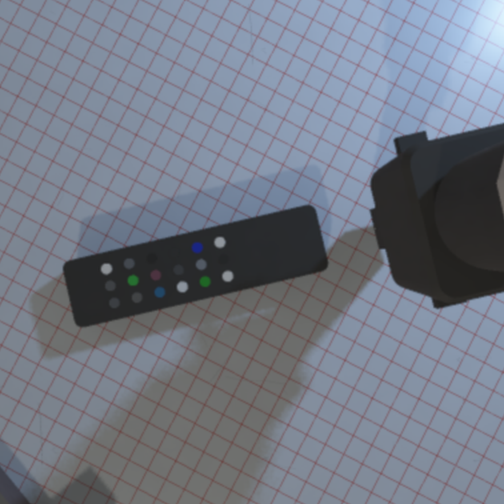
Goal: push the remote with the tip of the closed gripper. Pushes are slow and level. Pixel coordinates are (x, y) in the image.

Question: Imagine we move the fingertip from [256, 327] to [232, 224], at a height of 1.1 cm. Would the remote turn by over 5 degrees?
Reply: Yes
